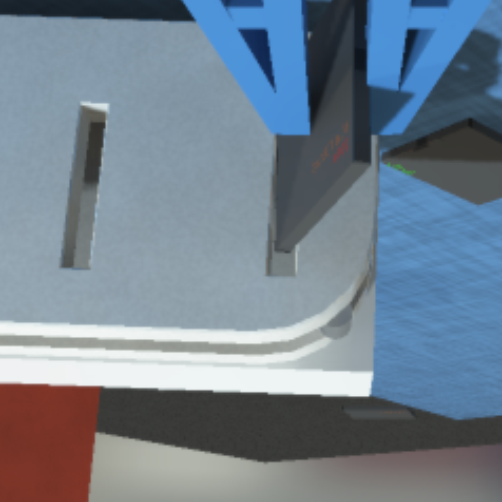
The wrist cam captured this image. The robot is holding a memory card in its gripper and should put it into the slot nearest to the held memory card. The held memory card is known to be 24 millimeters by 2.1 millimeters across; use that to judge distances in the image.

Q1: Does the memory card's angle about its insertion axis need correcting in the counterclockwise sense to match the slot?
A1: No.
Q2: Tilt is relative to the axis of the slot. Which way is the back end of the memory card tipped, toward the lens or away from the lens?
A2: Toward the lens
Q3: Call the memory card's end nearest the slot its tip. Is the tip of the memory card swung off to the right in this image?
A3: No.
